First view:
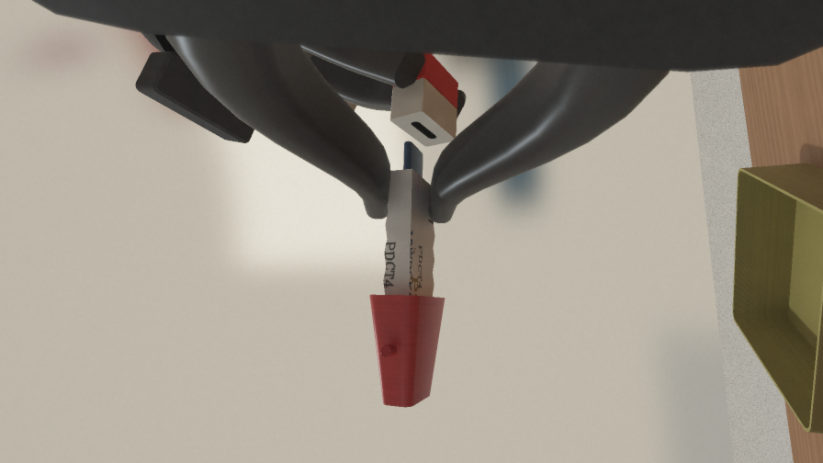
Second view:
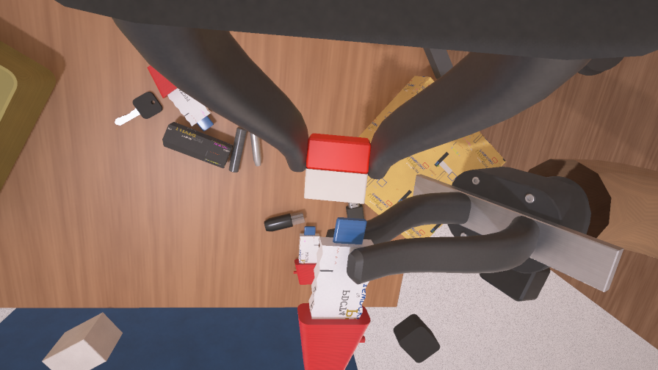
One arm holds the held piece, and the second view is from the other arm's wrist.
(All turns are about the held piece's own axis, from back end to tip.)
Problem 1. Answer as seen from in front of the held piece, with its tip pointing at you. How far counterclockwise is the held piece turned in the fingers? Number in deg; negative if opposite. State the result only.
-21
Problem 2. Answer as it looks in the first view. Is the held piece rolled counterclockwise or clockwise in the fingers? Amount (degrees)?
Counterclockwise, 21 degrees
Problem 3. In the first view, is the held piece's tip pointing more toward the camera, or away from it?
Away
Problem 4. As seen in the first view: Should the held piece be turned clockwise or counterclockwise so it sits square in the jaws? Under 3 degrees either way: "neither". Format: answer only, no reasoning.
Clockwise
